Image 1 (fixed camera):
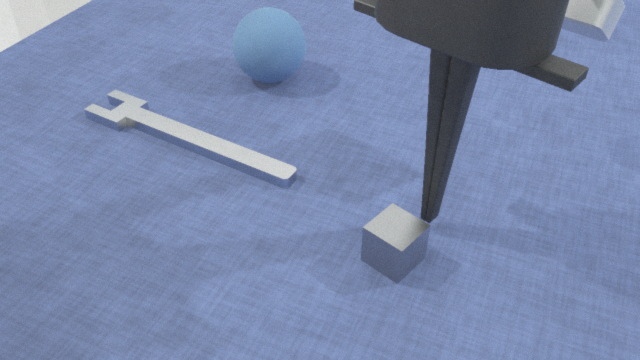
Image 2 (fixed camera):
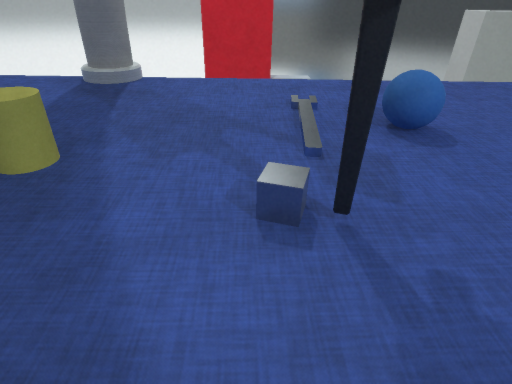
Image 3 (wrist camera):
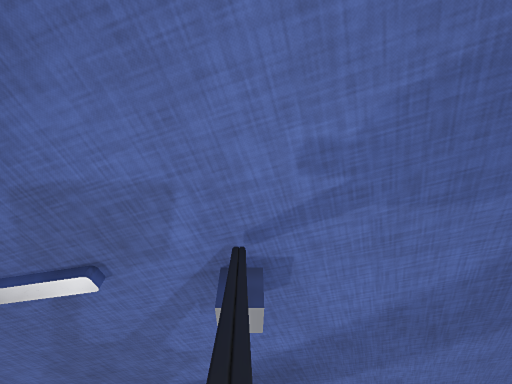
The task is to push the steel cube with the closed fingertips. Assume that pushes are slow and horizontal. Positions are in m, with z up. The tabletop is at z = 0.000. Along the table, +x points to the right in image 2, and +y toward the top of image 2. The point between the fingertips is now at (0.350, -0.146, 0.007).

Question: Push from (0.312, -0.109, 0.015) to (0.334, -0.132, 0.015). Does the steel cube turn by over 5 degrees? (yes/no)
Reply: yes
